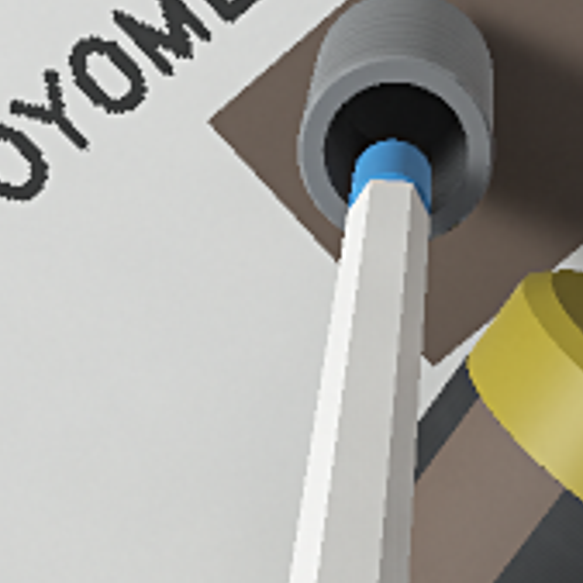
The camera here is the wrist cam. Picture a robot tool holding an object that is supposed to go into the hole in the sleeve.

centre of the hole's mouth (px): [396, 153]
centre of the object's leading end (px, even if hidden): [393, 175]
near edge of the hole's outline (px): [403, 82]
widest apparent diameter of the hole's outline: 146 px
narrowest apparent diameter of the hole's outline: 140 px
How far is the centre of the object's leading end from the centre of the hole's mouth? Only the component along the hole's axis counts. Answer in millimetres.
Can't tell exactly when looking along the axis: roughly 0 to 3 mm. A look from the side would settle it.
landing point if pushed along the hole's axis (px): [393, 174]
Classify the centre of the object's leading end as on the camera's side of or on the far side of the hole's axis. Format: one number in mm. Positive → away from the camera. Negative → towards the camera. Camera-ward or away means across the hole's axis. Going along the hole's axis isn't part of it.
2.0
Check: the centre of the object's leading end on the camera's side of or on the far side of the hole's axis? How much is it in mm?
2.0 mm to the far side
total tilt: 0°
